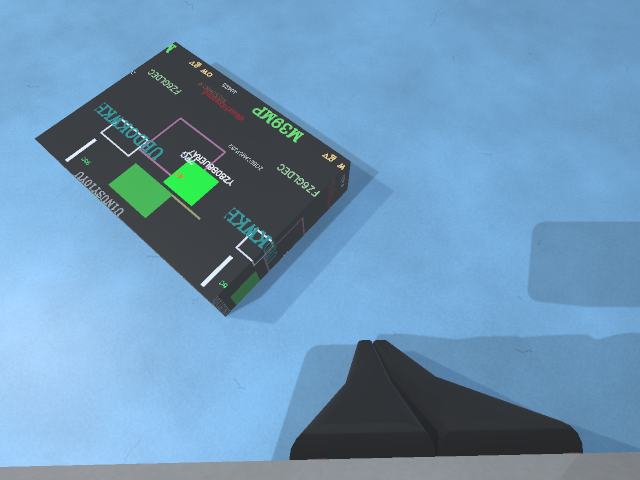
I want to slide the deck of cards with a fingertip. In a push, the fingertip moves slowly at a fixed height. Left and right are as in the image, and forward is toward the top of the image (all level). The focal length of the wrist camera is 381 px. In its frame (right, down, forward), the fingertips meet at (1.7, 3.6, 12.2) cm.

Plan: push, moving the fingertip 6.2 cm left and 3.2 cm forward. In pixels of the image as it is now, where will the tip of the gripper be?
(192, 259)

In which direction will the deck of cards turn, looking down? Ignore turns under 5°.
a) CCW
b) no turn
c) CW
c

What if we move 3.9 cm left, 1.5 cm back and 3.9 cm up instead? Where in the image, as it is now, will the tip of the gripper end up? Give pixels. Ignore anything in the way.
(213, 401)

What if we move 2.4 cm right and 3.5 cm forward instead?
(432, 253)
